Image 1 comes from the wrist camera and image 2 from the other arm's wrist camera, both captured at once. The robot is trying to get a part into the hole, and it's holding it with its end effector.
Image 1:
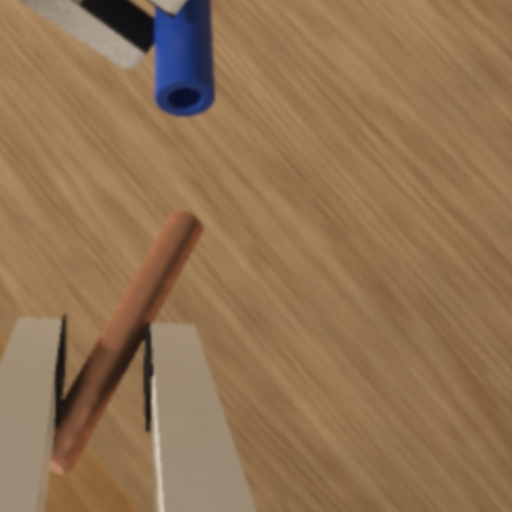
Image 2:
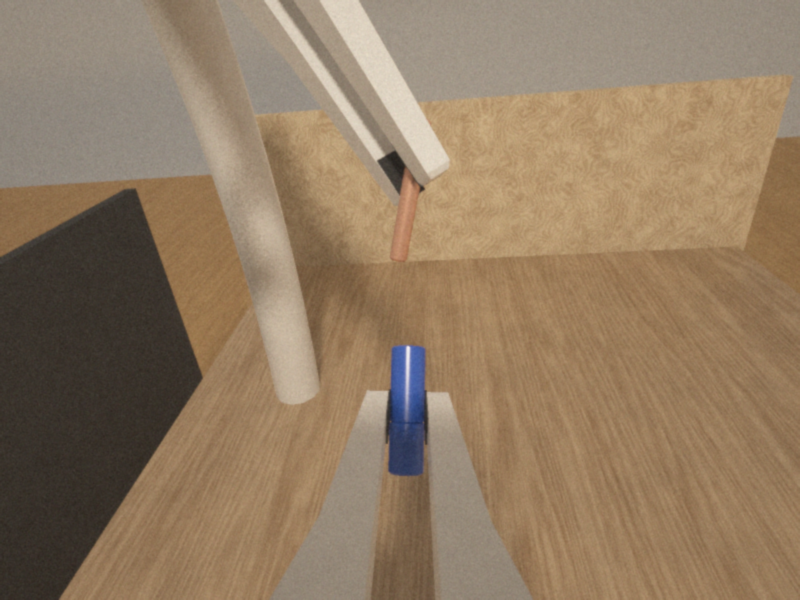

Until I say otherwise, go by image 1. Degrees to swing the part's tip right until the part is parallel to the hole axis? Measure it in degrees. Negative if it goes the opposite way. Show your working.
Tip at (188,219)
30 mm back along its center line: (96,382)
If it were straight, that would be at (193,409)
The difference has a component of 96.0 px left
At about 7.38 px/mm, that's 96.0 / 7.38 = 13.0 mm
Its rear end leans asin(13.0 / 30) = 26° that way, so its tip points right
=> -26

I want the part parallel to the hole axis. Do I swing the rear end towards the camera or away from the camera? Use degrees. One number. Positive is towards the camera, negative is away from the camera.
-4

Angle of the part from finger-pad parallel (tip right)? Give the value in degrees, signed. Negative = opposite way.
26

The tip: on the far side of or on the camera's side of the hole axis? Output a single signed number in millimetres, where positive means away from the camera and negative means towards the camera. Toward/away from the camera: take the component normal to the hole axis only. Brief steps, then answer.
Image 1: tip at (188,219), hole at (184,99)
Image 2: tip at (397,260), hole at (408,347)
Let g be the gap along the axis, d the offset away from image 1's camera, and s the offset to the right in image 1
s ≈ 0.2 mm
In image 1 it looks 18.3 mm out along the axis: 0.78 g + 0.62 d = 18.3
In image 2 it looks -4.0 mm across the axis (right is positive): 0.88 d - 0.48 s = -4.0
Solving: g = 27.0 mm, d = -4.4 mm
=> -4.4
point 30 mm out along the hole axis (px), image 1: (188,251)
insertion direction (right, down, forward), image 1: [0.05, -0.80, 0.60]
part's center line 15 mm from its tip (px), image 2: (406,213)
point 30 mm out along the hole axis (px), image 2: (410,253)
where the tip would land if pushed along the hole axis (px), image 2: (395,346)
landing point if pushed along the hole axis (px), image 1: (185,83)
